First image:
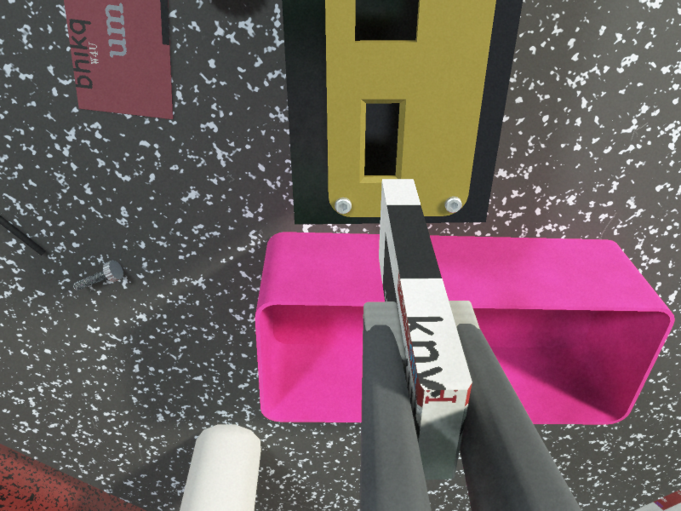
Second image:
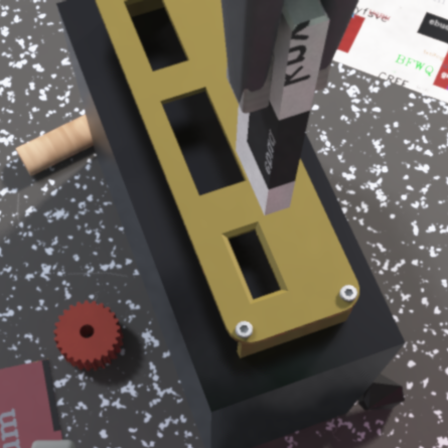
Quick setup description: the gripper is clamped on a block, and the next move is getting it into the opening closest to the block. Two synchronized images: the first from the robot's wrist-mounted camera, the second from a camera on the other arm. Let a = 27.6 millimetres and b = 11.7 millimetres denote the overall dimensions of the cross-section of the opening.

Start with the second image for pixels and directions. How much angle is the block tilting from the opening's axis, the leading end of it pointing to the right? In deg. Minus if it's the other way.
+0.1
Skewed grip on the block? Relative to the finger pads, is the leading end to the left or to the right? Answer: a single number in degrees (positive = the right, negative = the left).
0.0
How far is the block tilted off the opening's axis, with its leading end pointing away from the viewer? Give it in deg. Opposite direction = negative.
-0.2
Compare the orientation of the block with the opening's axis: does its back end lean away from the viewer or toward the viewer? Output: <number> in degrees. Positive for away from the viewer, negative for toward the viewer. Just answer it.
+0.2
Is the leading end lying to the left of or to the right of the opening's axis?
left
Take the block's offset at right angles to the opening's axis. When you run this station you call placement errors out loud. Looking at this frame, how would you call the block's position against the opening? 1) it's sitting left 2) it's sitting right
1
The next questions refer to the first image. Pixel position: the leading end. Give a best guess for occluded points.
(394, 218)
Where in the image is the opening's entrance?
(381, 142)
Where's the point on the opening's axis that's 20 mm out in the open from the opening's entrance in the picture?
(386, 166)
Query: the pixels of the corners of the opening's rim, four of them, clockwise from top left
(366, 104), (400, 104), (396, 178), (364, 178)
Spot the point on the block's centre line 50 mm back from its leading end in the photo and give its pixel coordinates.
(420, 344)
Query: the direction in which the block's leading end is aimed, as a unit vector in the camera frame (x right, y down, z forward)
[-0.03, -0.56, 0.83]
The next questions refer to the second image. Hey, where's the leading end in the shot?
(262, 179)
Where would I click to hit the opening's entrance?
(254, 262)
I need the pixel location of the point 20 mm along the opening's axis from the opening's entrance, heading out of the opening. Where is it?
(257, 236)
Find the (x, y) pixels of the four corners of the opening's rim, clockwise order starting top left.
(227, 236), (255, 226), (282, 288), (253, 298)
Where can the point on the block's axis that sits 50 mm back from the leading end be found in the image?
(278, 58)
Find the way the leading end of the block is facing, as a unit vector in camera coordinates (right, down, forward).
[0.01, 0.28, 0.96]
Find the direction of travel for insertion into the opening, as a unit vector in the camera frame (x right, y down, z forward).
[0.01, 0.27, 0.96]
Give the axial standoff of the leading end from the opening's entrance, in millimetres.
55 mm
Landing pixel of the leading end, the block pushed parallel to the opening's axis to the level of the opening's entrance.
(251, 260)
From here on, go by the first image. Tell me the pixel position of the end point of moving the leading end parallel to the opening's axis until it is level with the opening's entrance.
(379, 140)
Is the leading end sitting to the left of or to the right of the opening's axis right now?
left
